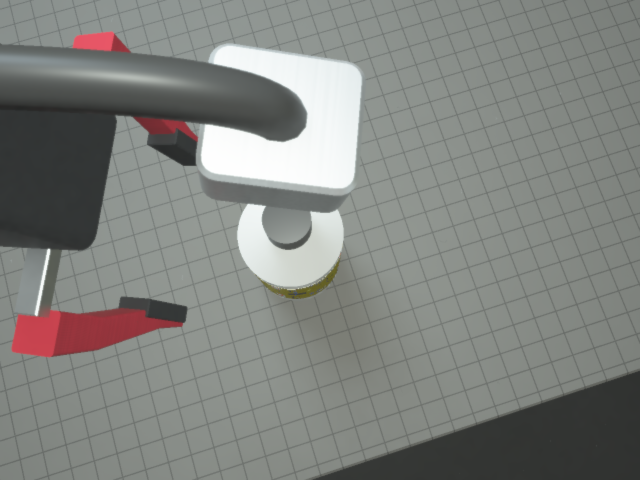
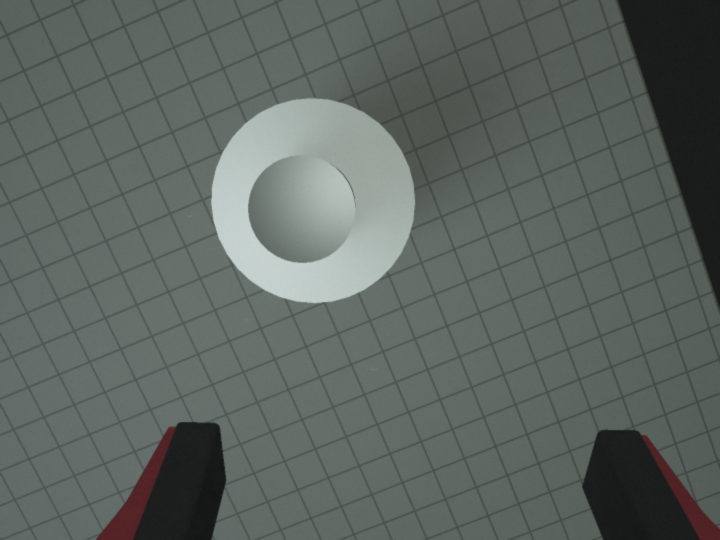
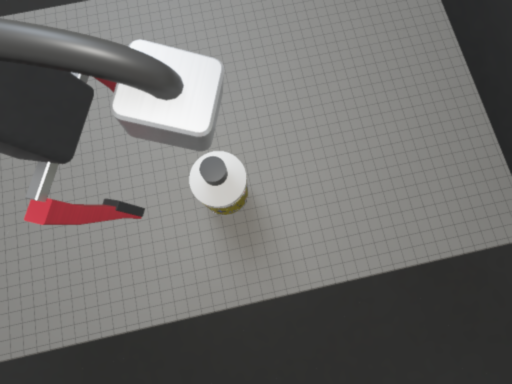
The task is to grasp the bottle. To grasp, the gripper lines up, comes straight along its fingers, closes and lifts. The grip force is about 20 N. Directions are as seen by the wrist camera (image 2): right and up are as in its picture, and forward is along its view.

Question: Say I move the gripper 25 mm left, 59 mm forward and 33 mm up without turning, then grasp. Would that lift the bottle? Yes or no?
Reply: No

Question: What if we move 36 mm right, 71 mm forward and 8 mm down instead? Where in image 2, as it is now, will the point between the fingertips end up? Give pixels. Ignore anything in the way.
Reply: (507, 407)
